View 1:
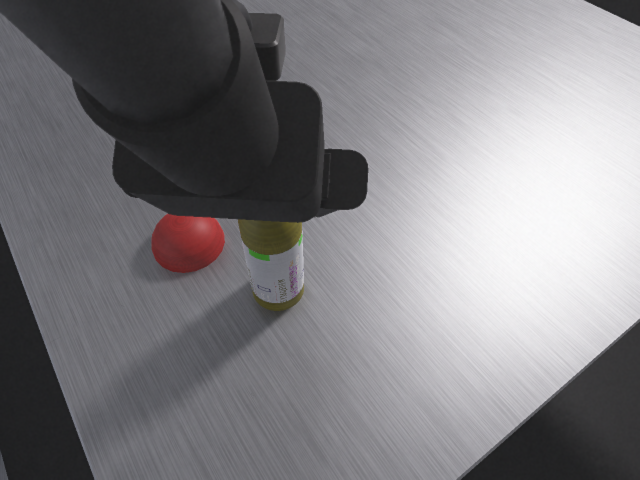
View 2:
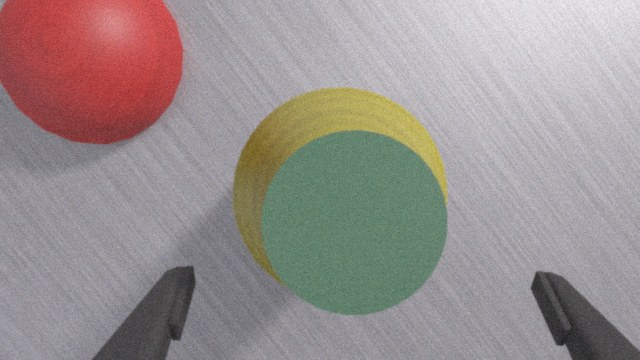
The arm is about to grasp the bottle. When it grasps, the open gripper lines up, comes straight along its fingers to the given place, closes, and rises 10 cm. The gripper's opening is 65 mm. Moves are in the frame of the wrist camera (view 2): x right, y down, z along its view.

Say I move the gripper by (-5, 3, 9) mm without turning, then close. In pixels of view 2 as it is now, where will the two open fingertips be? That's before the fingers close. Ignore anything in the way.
(182, 278) and (492, 283)

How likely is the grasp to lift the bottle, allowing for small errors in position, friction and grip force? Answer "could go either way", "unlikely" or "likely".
unlikely
